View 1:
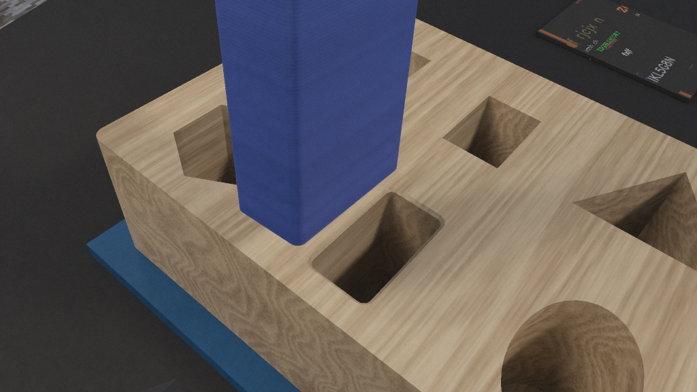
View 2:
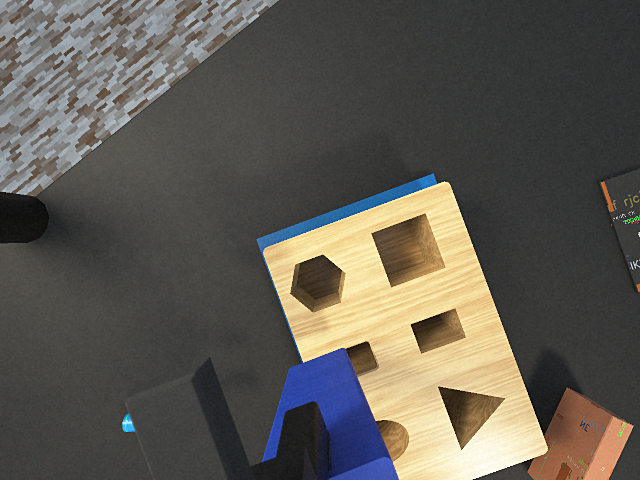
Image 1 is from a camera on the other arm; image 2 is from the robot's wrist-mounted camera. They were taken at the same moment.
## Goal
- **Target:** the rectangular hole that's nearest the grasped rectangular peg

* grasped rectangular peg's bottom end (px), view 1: [322, 186]
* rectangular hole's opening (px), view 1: [379, 240]
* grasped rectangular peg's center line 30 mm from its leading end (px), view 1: [323, 68]
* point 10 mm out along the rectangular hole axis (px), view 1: [383, 216]
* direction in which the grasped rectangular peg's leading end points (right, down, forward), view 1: [-0.04, 0.75, 0.66]
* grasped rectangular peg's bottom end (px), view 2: [321, 372]
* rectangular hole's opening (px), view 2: [347, 363]
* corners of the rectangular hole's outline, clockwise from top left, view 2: [316, 359], [368, 340], [378, 367], [326, 386]
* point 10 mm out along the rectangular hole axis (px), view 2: [348, 369]
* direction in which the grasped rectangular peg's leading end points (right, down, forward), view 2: [-0.01, 0.11, 0.99]
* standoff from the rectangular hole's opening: 25.9 mm
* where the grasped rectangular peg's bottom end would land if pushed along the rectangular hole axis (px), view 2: [322, 357]
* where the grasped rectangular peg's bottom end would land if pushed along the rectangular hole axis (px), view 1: [318, 253]
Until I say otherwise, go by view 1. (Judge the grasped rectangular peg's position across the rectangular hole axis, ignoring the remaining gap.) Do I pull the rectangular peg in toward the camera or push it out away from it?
Push it out away from the camera, 6.8 mm.
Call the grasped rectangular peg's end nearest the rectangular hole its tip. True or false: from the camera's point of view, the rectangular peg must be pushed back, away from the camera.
True
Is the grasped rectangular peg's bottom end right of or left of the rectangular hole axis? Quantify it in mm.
left, 15.7 mm
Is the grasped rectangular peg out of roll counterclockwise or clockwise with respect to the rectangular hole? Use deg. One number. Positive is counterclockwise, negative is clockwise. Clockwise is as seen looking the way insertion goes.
0
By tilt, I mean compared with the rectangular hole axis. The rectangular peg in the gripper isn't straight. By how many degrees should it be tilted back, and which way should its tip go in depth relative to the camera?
6°, tip away from the camera
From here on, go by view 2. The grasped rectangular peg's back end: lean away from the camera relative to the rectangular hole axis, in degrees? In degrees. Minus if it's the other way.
-6
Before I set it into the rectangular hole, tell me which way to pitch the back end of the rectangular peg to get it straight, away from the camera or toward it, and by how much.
Away from the camera by 6°
